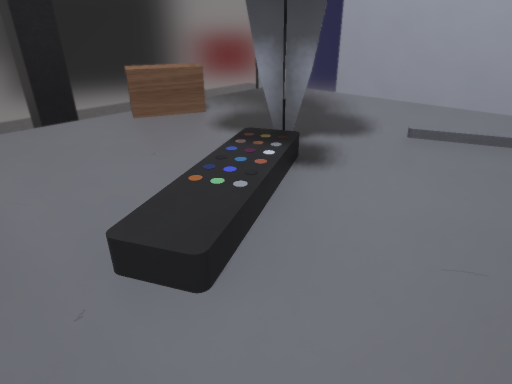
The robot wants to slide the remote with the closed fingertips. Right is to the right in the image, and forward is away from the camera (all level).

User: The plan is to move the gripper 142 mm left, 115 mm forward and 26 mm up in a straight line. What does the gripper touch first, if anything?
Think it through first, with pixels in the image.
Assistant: Path of the gripper's tip: (283, 131) to (144, 78)
Height above the table: 8 mm to 34 mm
After 138 mm, a finger hits the wooden block at (160, 68).
Answer: The wooden block
